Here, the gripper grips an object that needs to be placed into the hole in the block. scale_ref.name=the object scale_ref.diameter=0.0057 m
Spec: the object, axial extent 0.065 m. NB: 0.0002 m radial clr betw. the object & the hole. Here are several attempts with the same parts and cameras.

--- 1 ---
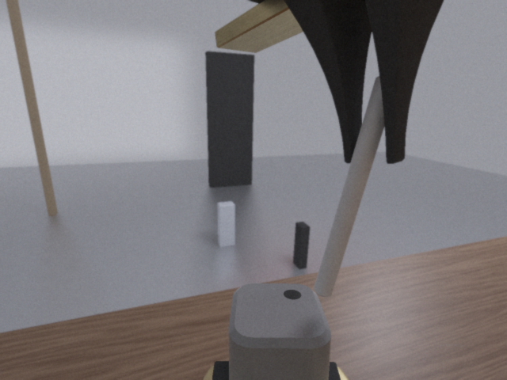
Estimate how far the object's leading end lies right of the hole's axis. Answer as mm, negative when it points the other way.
10
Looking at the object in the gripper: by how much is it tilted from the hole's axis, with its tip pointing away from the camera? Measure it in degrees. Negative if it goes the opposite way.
1

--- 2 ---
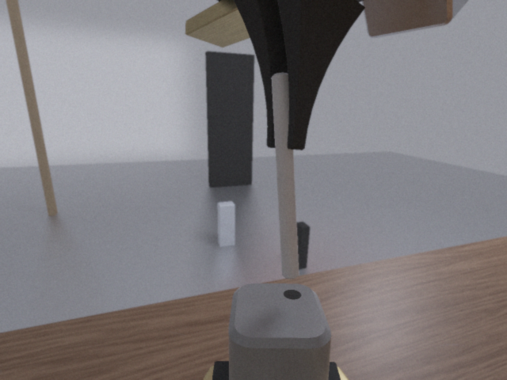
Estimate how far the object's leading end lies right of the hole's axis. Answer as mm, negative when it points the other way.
-1
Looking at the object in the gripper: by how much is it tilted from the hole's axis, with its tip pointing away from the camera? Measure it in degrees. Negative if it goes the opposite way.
-4

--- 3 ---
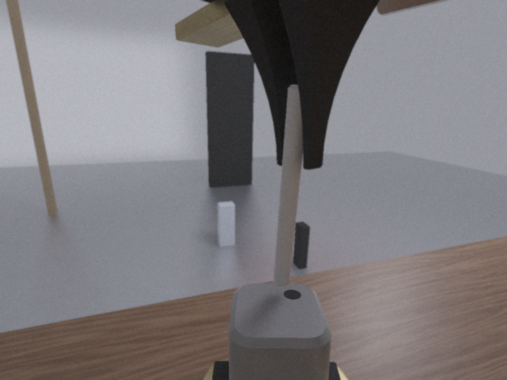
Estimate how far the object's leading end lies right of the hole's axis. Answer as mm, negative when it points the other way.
-4
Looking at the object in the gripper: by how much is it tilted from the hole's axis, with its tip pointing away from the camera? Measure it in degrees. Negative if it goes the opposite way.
10

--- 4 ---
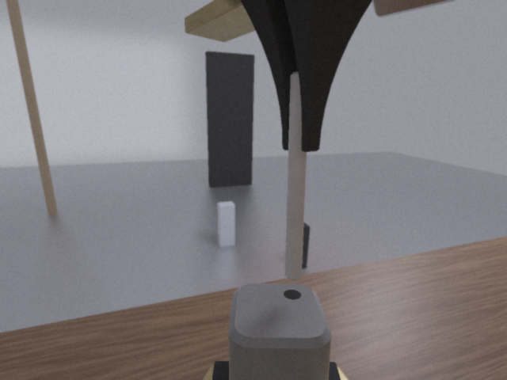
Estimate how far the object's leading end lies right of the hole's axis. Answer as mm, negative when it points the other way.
0
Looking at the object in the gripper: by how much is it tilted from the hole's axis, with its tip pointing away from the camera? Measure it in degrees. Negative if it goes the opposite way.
0

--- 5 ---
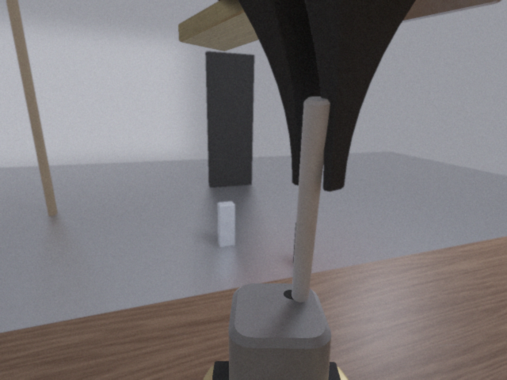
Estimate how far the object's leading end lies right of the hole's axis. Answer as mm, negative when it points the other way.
3
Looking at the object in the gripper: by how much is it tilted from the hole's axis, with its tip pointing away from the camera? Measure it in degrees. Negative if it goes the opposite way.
19

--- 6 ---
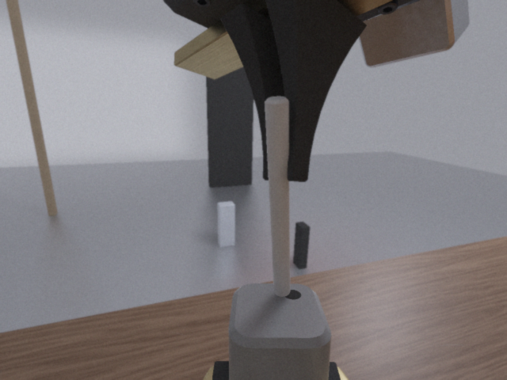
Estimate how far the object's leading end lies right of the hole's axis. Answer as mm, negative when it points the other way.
-4
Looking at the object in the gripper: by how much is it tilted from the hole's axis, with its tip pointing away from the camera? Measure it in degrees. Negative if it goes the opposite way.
17

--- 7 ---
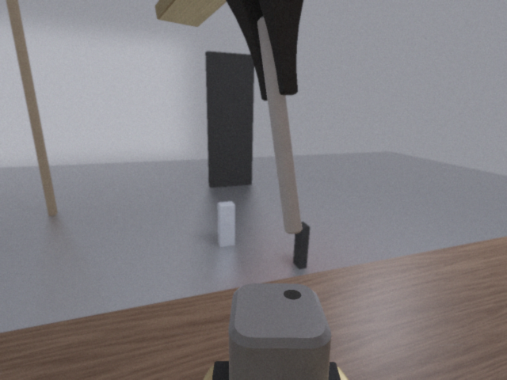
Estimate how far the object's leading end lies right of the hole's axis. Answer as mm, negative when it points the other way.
0
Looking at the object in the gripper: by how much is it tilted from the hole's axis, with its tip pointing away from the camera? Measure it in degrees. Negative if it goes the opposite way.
-4

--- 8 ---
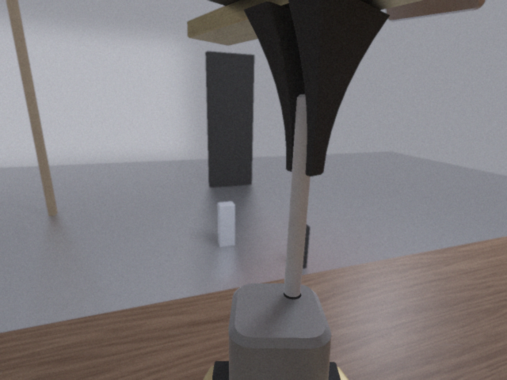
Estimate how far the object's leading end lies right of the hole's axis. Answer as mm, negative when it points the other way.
0
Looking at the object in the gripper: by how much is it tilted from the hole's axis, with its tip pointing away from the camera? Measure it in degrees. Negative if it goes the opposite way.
4
